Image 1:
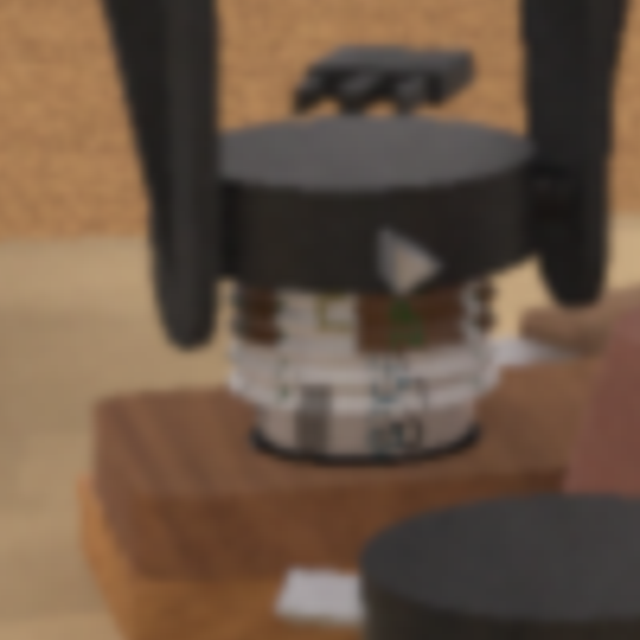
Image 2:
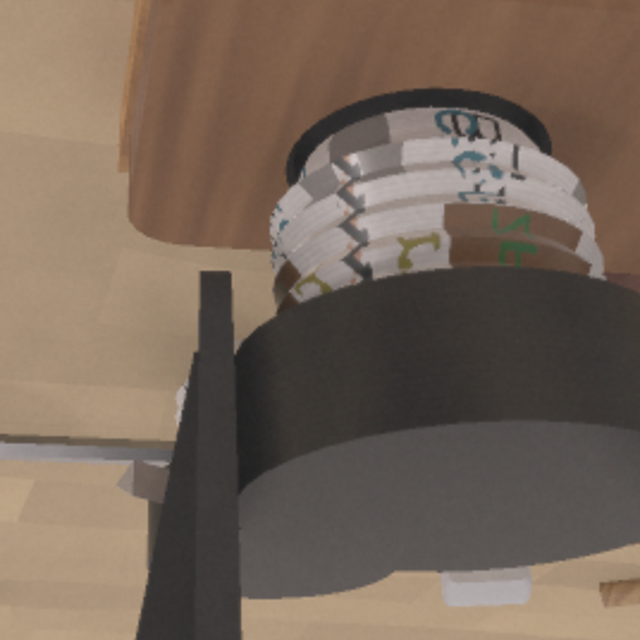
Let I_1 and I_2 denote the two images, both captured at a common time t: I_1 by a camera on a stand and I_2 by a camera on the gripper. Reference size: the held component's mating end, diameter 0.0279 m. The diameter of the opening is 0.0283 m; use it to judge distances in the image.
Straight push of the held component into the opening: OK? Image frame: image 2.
Yes. It's lined up and straight, so push it straight in.
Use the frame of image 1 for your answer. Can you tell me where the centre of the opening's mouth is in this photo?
(365, 434)
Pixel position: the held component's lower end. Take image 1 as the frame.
(364, 426)
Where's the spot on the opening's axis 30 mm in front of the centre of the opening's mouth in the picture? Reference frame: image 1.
(360, 203)
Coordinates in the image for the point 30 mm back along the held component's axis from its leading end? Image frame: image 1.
(360, 195)
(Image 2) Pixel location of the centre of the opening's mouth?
(417, 166)
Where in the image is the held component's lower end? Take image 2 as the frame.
(417, 174)
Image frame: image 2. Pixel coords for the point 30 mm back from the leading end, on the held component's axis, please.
(460, 443)
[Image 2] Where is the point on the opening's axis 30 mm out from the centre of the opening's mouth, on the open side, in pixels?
(458, 431)
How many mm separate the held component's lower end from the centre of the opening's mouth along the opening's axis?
1 mm
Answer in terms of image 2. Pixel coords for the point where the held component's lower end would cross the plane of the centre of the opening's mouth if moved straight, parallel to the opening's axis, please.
(416, 166)
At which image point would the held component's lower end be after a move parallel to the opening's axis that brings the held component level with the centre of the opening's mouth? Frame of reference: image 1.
(364, 434)
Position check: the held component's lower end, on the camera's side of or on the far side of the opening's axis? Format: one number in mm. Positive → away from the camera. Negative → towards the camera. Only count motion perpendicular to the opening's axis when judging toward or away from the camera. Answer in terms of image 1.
0
